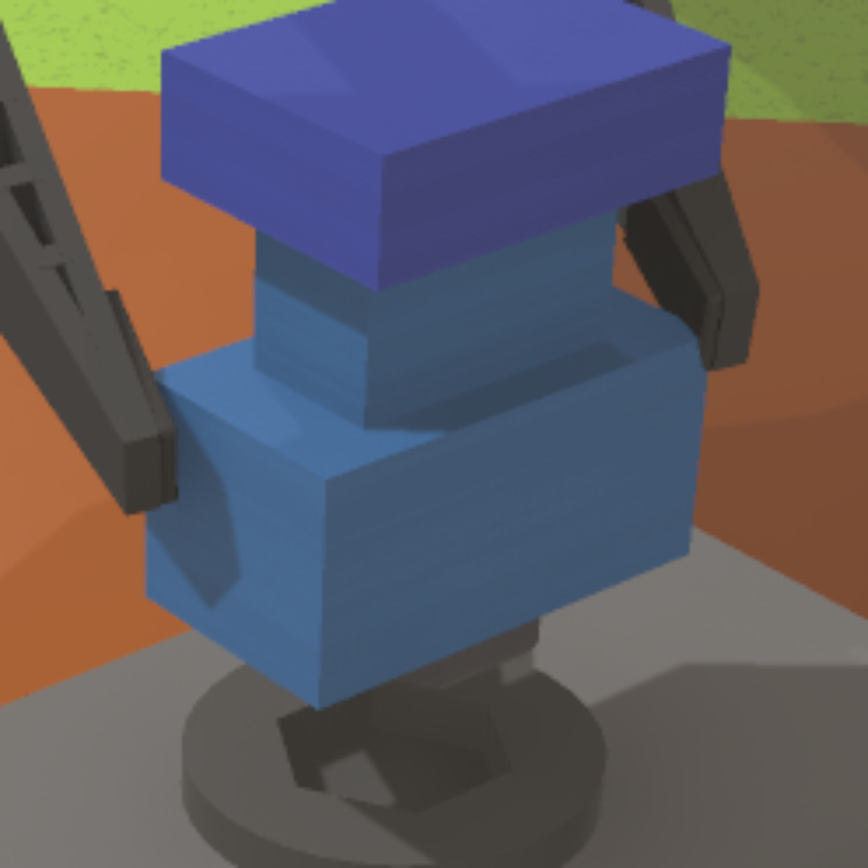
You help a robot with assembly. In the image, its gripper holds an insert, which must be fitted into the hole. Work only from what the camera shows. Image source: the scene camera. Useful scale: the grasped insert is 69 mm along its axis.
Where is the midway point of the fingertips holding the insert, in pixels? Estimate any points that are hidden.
[443, 402]
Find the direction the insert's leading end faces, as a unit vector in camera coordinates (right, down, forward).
[0.01, 0.82, 0.58]
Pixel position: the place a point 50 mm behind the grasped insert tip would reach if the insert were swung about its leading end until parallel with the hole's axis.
[437, 219]
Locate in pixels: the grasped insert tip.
[417, 627]
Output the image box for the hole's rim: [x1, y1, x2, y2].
[279, 682, 509, 810]
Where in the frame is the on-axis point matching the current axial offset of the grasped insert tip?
[398, 626]
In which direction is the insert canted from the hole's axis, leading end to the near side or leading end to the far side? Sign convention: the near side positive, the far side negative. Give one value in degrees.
0
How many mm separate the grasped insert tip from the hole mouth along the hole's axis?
16.0 mm
